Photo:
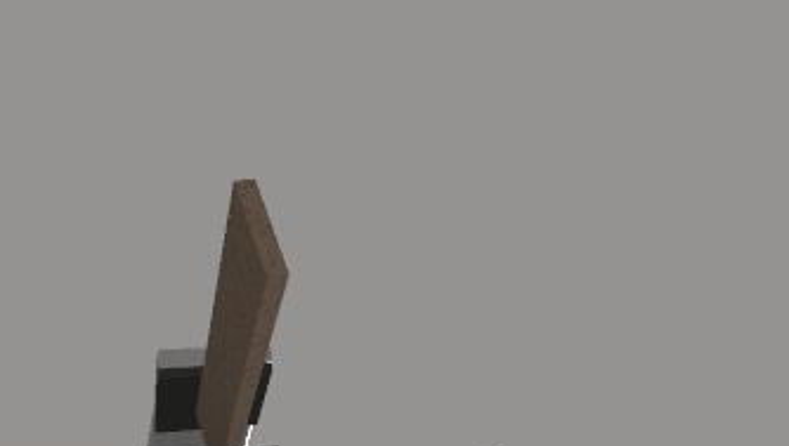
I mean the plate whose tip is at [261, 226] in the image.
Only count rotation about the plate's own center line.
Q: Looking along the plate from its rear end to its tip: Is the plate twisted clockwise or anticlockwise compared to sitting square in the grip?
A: Clockwise
